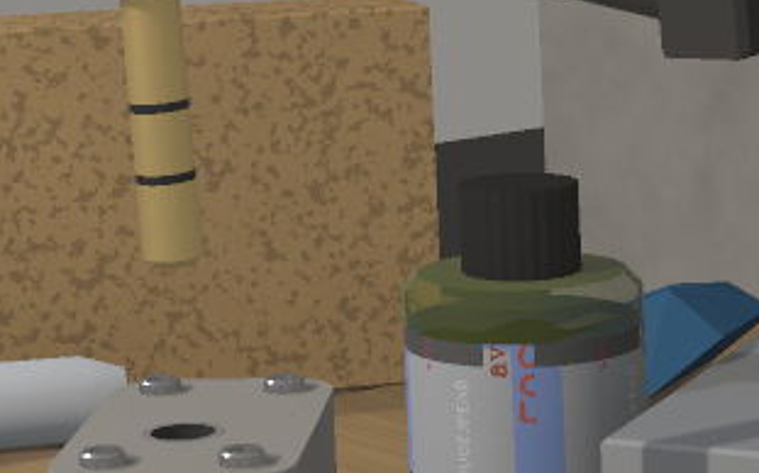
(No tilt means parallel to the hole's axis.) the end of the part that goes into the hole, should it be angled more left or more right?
left
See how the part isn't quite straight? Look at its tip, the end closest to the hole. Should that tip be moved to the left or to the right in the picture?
Left
